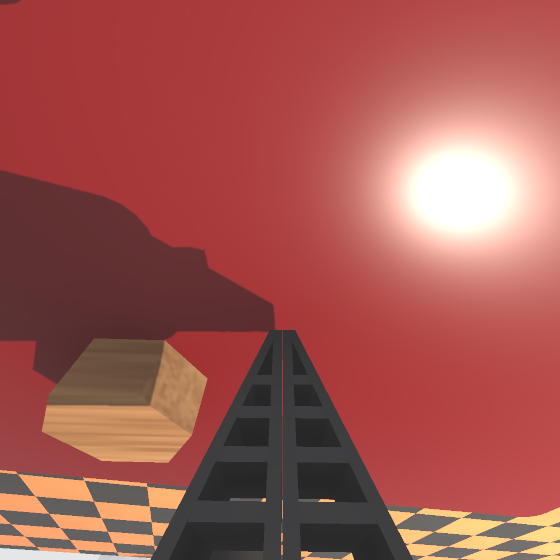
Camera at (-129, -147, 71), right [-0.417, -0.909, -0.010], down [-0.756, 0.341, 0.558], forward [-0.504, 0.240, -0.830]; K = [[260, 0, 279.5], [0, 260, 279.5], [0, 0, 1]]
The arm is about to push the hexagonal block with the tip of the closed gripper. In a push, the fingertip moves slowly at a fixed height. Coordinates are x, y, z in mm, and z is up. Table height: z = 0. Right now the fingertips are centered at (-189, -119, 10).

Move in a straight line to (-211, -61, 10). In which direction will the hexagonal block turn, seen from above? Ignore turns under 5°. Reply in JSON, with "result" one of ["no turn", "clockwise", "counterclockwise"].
{"result": "clockwise"}

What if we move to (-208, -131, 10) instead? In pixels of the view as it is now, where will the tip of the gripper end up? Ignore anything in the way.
(333, 366)

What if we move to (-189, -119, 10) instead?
(282, 342)
